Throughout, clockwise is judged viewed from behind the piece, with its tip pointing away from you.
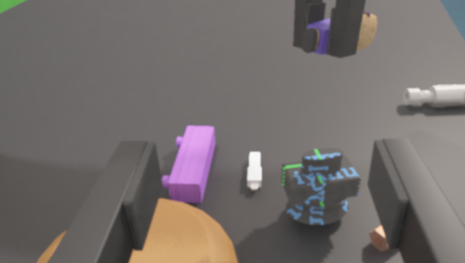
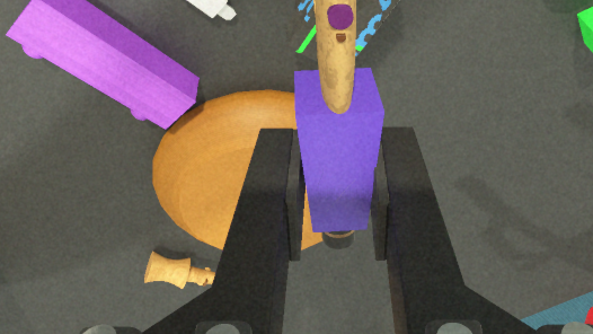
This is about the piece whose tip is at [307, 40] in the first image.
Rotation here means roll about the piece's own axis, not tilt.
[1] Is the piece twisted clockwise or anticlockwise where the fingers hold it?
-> anticlockwise
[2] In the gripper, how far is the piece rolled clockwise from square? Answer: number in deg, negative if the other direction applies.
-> -4
